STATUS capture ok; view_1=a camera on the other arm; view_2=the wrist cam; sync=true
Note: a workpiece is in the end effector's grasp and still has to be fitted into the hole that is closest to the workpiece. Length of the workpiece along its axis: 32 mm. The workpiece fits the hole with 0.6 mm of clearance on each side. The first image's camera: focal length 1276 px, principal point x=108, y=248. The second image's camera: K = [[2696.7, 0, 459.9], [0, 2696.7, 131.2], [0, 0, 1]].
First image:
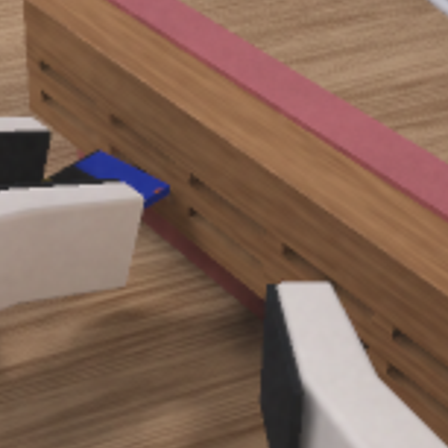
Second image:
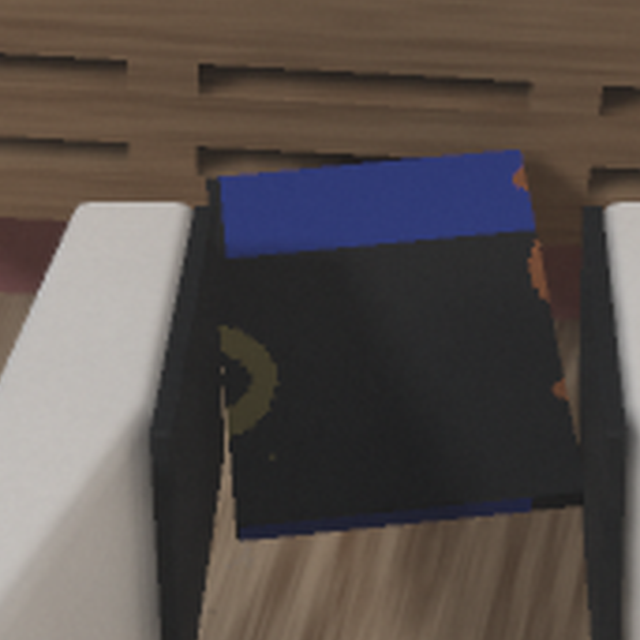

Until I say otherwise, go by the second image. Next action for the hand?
Tilt the workpiece's tail end 7 deg left and 4 deg towards the camera, pivoting on its leading end. Turn it 5 deg clockwise, as seen from its tail end. Shift the workpiece 2 mm away from the camera. Then slide it straight in.
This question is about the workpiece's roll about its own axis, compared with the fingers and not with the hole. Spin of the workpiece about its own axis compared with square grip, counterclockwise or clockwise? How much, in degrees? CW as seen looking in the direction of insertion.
0 deg
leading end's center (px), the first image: x=133, y=170
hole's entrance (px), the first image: x=141, y=174
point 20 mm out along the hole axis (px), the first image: x=65, y=203
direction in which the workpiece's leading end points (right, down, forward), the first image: [0.75, -0.46, 0.47]
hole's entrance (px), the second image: x=359, y=169
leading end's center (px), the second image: x=363, y=170
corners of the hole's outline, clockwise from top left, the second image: x=197, y=146, x=523, y=163, x=519, y=192, x=196, y=176
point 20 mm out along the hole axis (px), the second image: x=353, y=361
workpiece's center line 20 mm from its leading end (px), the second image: x=392, y=378
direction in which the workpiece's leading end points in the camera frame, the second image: [-0.13, -0.73, 0.67]
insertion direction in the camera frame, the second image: [-0.01, -0.68, 0.73]
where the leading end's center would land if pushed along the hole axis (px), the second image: x=364, y=151
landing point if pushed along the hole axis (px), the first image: x=141, y=167
